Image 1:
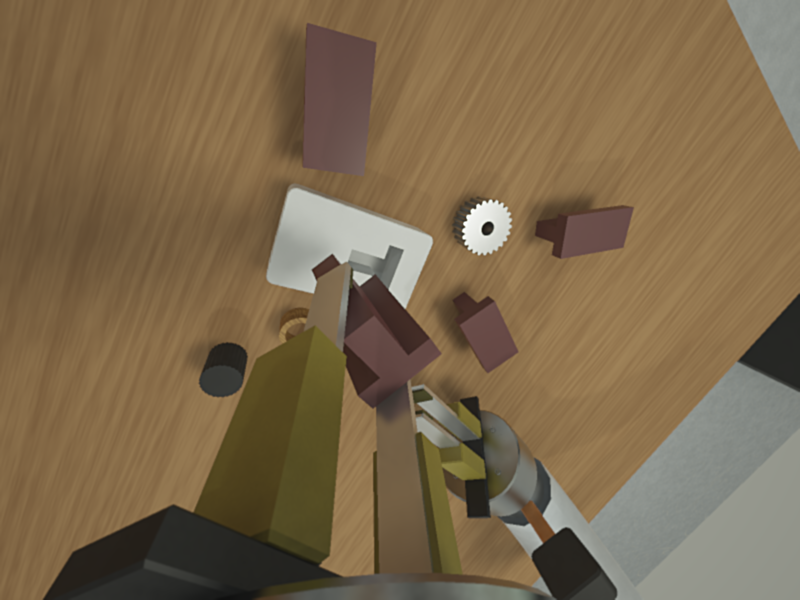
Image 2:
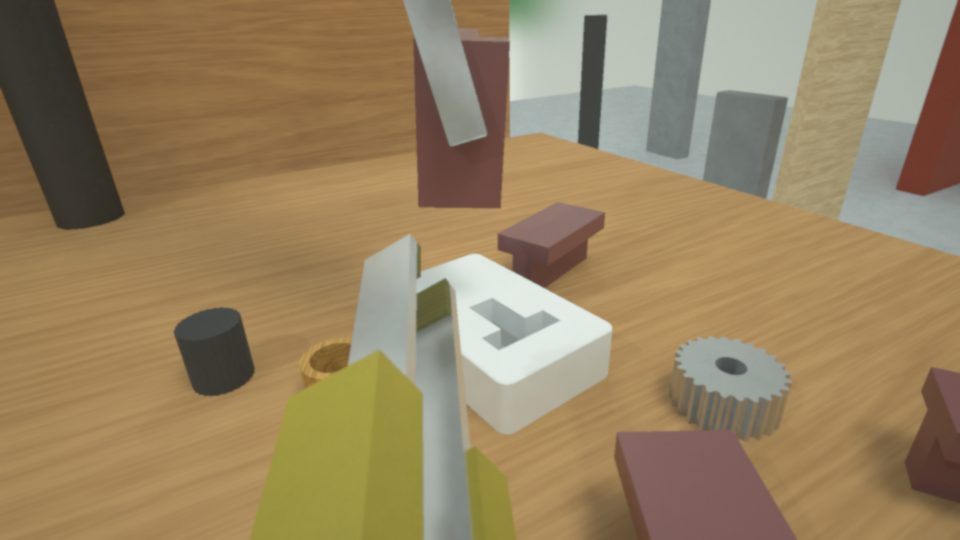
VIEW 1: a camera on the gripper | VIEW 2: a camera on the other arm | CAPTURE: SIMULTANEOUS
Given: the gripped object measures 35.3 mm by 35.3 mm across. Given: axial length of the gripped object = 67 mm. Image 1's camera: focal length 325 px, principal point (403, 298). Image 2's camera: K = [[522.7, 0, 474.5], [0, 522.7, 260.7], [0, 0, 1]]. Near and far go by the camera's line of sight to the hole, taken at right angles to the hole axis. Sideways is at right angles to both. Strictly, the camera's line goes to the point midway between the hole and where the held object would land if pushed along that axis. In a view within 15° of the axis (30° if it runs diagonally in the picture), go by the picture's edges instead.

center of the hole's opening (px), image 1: (372, 265)
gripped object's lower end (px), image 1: (342, 285)
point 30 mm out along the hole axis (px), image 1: (383, 281)
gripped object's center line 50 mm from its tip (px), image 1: (371, 333)
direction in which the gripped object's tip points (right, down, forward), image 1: [-0.39, -0.43, 0.81]
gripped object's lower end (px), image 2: (459, 191)
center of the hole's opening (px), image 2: (504, 317)
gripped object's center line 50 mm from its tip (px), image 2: (461, 78)
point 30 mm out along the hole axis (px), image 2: (503, 259)
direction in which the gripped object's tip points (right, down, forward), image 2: [-0.03, 0.86, 0.51]
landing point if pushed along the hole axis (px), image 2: (464, 293)
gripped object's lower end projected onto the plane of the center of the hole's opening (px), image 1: (331, 255)
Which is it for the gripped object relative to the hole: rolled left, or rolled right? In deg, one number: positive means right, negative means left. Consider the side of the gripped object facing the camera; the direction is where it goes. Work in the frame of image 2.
-35
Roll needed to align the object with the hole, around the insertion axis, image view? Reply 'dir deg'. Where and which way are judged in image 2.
ccw 35
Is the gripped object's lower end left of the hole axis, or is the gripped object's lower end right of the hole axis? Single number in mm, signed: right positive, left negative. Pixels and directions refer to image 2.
-18.8
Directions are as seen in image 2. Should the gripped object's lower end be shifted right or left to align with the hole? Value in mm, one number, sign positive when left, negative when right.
-18.8
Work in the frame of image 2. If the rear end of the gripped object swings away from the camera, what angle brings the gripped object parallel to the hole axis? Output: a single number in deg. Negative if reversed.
5
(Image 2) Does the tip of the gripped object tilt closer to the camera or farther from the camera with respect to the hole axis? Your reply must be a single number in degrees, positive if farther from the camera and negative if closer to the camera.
5
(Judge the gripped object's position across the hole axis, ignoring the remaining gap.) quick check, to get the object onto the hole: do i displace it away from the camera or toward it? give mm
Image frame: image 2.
toward the camera, 23.5 mm
